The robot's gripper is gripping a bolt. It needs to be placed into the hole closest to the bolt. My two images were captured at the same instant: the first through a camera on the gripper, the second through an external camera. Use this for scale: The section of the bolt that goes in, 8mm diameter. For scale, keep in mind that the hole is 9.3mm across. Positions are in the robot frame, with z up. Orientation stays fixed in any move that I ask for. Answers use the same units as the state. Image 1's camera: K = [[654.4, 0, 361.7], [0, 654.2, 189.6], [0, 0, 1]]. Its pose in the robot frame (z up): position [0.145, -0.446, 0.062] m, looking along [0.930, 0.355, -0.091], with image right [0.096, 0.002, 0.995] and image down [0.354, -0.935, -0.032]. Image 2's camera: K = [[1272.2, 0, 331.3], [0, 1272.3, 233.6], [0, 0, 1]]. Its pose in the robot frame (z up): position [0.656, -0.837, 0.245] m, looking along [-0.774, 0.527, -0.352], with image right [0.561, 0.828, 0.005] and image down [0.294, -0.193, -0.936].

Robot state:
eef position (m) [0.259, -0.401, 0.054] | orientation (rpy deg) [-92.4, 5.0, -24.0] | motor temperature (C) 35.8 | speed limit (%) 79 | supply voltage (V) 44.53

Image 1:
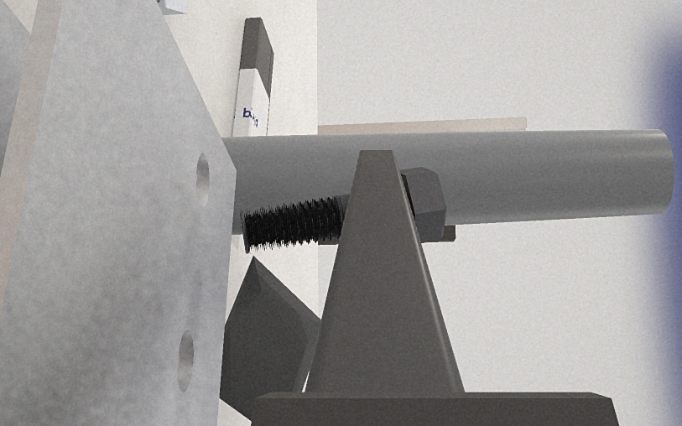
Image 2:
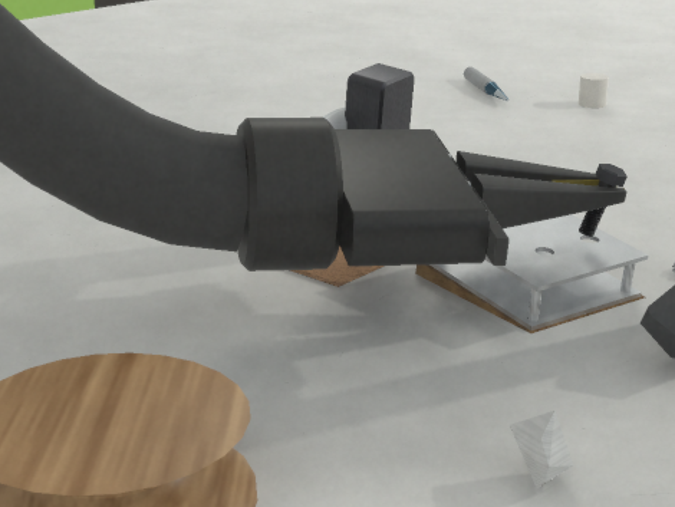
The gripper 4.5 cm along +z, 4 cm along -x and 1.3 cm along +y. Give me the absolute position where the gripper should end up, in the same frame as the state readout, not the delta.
[0.219, -0.388, 0.099]

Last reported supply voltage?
44.53 V
